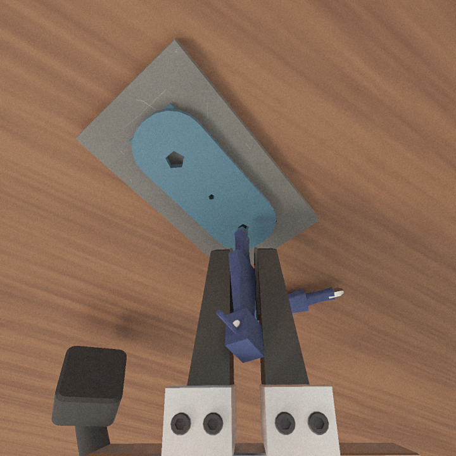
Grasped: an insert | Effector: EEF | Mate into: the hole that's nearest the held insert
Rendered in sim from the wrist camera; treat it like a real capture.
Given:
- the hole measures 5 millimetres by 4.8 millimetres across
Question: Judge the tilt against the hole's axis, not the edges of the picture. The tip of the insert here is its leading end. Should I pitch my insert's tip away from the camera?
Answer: Yes.
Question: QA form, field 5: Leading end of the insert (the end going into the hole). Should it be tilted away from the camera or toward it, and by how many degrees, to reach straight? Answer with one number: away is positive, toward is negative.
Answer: 4°
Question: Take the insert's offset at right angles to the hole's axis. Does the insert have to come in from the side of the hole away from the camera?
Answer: No
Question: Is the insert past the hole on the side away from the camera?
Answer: No
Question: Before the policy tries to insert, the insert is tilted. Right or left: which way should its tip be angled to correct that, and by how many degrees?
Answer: Left, 6 degrees
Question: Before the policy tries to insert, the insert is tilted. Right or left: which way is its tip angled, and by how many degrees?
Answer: Right, 6 degrees
